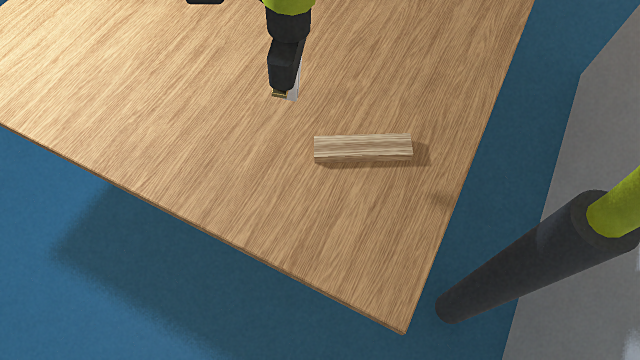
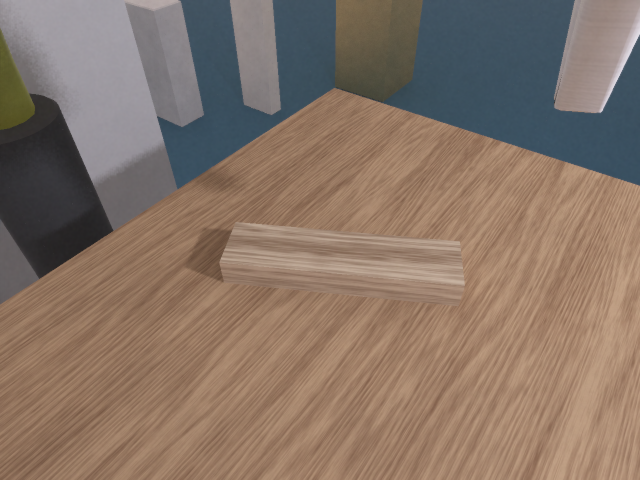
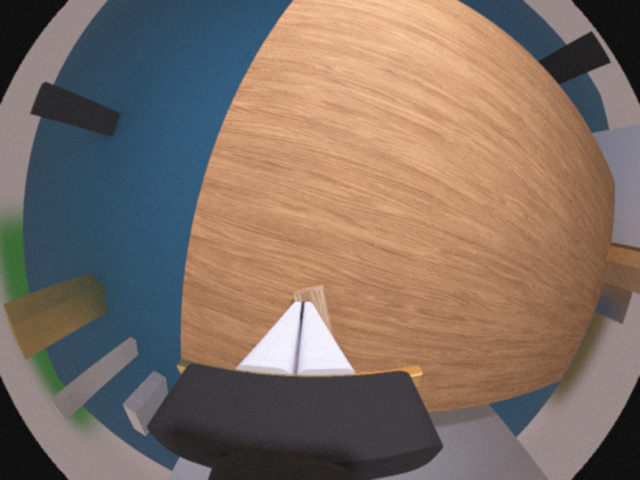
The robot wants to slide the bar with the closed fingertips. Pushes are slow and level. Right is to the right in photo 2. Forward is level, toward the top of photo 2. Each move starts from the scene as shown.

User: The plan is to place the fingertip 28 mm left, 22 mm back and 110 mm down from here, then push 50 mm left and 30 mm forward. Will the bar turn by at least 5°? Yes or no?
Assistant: Yes

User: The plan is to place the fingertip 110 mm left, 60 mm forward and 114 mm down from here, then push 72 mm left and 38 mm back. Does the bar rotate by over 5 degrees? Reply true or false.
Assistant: true

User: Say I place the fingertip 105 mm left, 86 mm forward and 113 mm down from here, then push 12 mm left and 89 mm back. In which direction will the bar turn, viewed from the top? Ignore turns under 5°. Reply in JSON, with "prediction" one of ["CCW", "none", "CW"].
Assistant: {"prediction": "CCW"}

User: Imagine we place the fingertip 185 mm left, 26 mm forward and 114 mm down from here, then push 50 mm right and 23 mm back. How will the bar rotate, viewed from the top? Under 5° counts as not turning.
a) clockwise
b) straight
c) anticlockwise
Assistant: c

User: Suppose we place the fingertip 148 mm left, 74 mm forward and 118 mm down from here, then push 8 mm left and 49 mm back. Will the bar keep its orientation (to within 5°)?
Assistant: No.

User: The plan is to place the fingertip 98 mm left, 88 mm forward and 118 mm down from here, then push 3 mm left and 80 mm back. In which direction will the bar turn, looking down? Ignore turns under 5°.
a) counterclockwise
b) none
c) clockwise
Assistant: a

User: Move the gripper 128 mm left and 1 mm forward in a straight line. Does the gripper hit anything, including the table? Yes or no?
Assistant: No

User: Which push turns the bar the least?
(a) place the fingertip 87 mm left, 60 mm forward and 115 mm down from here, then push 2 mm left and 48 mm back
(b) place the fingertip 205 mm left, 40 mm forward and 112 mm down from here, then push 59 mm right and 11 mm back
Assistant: (b)
